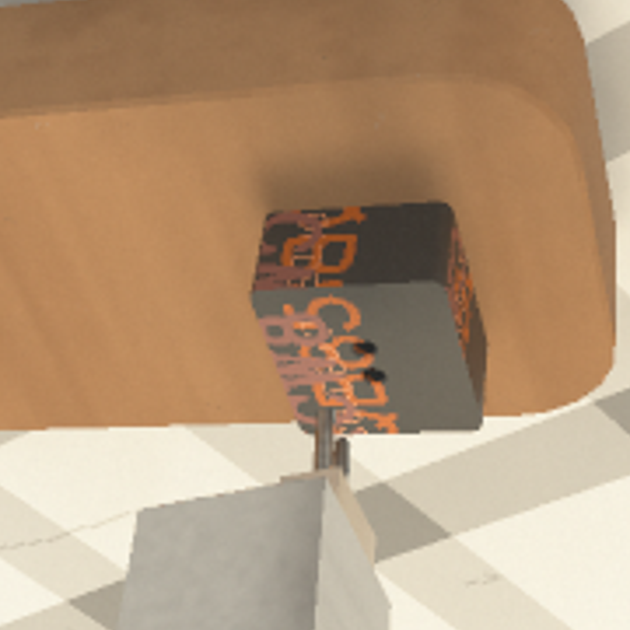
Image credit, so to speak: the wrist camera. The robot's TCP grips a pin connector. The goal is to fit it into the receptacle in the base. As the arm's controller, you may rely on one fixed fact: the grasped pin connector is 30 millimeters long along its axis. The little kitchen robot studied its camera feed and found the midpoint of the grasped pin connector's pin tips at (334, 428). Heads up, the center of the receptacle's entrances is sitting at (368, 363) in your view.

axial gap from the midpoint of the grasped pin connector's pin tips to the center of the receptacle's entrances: 8.9 mm
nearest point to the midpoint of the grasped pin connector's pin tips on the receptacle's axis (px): (357, 455)
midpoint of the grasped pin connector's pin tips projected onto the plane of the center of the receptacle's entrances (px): (347, 335)
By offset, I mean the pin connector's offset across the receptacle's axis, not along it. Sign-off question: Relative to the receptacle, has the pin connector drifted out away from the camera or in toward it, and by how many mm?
In toward the camera, 3.1 mm
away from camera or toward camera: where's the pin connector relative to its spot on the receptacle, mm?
toward camera, 3.1 mm
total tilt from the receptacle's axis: 7 degrees
